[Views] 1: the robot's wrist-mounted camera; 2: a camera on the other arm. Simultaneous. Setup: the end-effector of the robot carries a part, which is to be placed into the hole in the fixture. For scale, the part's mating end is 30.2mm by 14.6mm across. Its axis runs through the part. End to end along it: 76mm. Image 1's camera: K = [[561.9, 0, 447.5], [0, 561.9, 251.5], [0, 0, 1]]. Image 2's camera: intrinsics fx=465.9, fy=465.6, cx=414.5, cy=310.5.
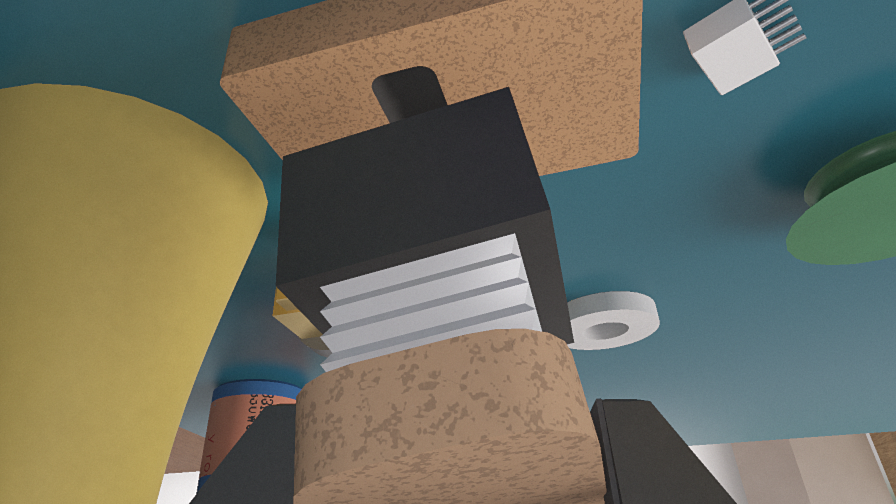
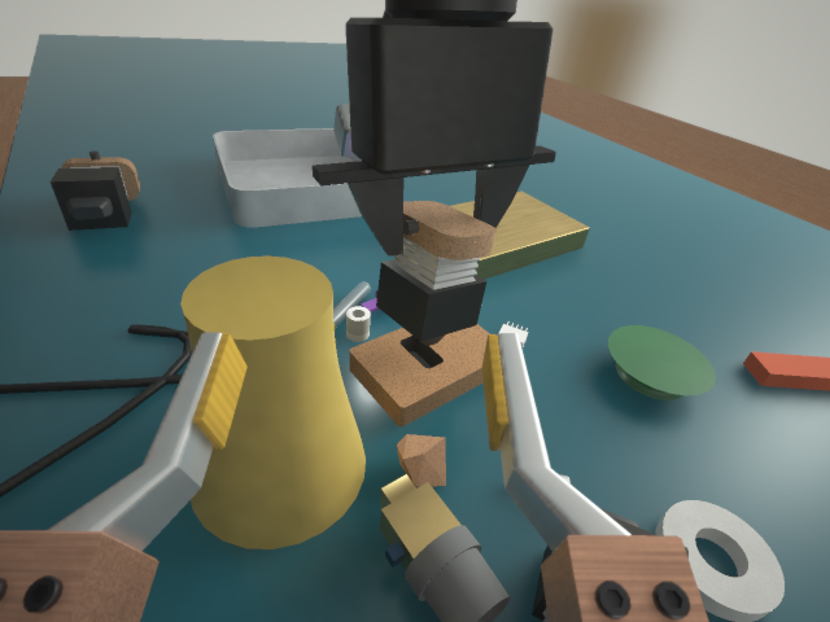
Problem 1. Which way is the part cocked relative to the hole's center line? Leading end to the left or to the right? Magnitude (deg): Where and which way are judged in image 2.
Left, 1 degree
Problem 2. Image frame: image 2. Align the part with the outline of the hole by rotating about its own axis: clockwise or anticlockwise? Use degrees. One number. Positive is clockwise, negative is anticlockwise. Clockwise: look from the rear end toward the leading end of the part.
-1
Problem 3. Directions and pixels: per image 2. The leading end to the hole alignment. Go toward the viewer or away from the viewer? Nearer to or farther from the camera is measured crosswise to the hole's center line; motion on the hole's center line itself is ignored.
Toward
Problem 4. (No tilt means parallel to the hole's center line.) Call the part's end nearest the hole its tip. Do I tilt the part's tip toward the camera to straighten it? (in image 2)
No.
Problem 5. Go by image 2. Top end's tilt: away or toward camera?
away
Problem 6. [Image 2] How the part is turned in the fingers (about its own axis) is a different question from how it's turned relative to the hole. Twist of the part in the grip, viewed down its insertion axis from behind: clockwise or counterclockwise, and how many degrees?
Counterclockwise 14°
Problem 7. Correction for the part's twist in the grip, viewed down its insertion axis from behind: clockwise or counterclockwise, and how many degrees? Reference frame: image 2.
Clockwise 14°
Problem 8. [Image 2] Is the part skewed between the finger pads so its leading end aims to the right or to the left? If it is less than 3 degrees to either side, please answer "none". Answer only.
Left
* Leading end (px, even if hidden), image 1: [420, 153]
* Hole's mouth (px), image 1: [420, 118]
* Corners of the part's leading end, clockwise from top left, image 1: [382, 125], [428, 111], [453, 178], [413, 190]
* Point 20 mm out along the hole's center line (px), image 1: [422, 186]
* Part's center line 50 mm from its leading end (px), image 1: [452, 351]
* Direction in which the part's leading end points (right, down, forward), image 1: [-0.14, -0.79, 0.60]
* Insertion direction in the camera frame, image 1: [-0.05, -0.86, 0.50]
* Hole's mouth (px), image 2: [421, 351]
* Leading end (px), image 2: [422, 336]
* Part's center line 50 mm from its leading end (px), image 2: [435, 260]
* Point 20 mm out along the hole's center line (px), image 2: [424, 326]
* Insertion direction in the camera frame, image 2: [-0.10, 0.80, 0.60]
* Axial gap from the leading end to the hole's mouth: 11.7 mm
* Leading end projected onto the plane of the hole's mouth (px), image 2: [420, 350]
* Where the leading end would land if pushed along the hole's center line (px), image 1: [419, 115]
